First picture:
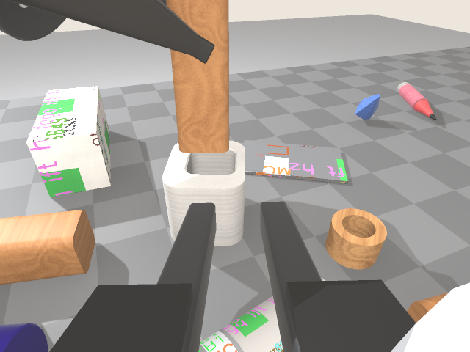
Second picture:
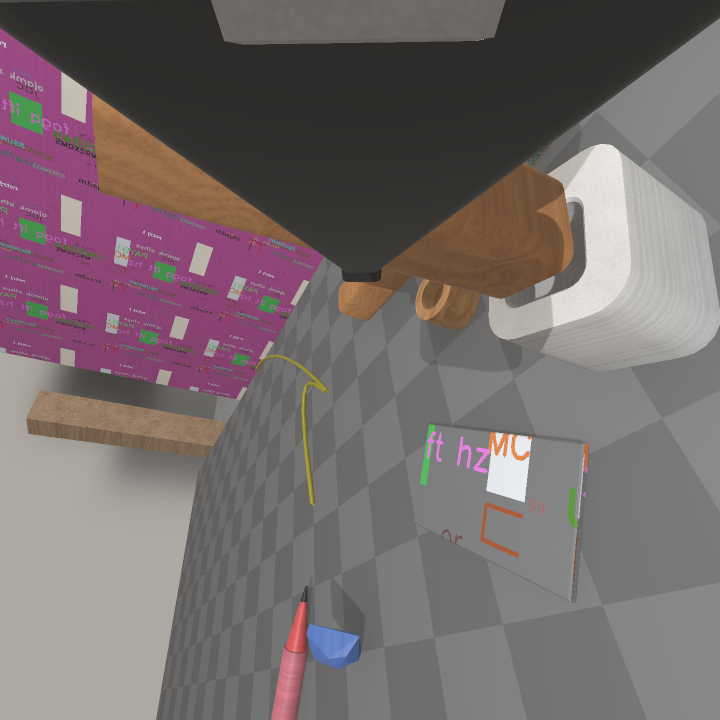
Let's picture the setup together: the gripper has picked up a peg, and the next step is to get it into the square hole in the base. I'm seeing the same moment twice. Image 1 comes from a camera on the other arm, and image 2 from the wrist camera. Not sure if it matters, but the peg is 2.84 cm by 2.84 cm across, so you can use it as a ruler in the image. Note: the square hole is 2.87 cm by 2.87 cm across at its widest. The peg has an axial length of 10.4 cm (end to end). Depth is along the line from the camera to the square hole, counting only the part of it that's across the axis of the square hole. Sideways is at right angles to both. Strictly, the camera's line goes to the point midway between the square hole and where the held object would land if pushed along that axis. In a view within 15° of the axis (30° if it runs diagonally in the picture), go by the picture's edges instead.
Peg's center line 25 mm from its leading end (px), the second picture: x=459, y=217
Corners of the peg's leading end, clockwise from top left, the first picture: x=184, y=135, x=229, y=135, x=229, y=153, x=177, y=152
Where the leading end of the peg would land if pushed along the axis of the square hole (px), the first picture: x=206, y=158
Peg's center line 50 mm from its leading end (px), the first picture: x=201, y=53
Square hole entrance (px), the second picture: x=538, y=255
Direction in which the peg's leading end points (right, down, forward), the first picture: [-0.01, 0.88, 0.47]
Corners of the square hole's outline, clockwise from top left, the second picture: x=503, y=237, x=579, y=192, x=584, y=279, x=502, y=311
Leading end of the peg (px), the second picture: x=524, y=242
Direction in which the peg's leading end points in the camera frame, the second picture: [0.87, 0.12, 0.47]
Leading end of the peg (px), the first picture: x=205, y=143

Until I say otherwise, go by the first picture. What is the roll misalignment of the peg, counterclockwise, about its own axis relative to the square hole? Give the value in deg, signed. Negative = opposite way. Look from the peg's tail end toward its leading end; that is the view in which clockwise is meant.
+1.6

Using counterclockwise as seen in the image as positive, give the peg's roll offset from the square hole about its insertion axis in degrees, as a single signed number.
1.6
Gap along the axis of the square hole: 11 mm

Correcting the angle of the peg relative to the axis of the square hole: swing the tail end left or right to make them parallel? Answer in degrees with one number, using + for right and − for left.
-0.3

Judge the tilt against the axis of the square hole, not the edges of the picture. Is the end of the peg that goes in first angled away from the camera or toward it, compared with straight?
toward

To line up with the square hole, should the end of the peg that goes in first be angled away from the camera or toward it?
away
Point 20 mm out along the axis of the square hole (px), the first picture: x=210, y=130

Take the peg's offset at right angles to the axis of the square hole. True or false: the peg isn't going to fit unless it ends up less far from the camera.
True
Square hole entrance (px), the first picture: x=211, y=160
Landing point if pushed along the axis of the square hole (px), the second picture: x=548, y=255

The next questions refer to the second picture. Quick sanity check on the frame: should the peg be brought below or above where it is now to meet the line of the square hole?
Below

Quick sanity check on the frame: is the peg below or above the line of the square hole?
Above
